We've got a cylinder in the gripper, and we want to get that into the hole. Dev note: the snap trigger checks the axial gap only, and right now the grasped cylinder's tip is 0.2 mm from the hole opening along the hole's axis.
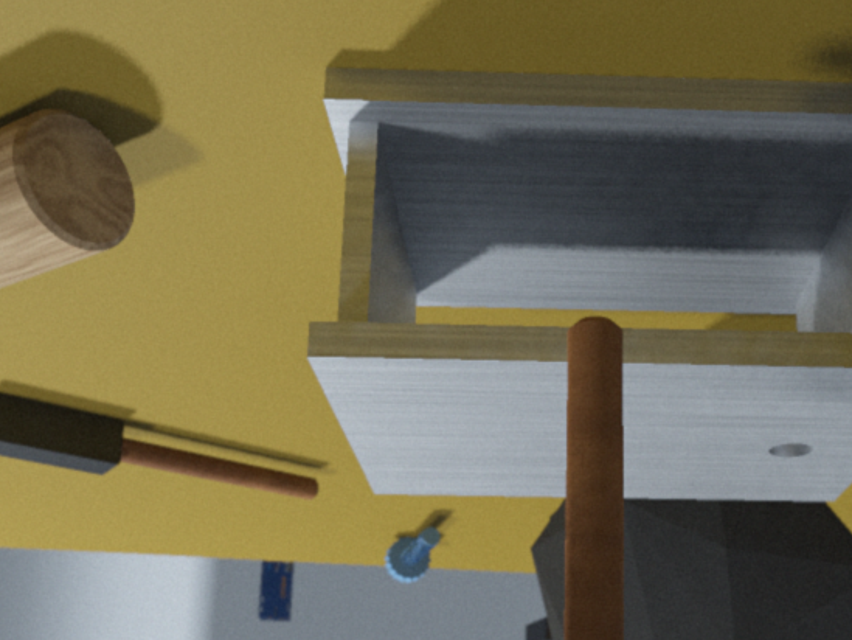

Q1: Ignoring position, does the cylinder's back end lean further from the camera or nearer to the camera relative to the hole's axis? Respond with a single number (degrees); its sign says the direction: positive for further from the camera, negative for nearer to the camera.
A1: 0
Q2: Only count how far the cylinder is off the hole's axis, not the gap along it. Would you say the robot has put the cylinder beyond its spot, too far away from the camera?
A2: No
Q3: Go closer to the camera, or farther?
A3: Farther.
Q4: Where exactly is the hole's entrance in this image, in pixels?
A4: (791, 450)
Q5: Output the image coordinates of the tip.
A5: (595, 324)
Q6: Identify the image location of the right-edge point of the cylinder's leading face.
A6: (614, 323)
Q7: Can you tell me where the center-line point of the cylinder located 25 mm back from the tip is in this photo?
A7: (594, 601)
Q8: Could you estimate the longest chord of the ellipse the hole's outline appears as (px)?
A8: 44 px
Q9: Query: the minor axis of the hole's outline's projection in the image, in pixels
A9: 14 px
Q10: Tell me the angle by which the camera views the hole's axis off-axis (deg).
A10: 72°
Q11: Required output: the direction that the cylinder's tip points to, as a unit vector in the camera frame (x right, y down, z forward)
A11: [0.01, -0.97, 0.22]
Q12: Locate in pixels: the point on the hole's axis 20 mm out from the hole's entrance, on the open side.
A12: (797, 615)
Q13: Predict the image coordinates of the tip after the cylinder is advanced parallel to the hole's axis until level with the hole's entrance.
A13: (595, 322)
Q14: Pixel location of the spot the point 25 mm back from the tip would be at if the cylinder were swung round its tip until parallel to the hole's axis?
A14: (594, 601)
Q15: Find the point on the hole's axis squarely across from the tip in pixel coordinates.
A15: (791, 451)
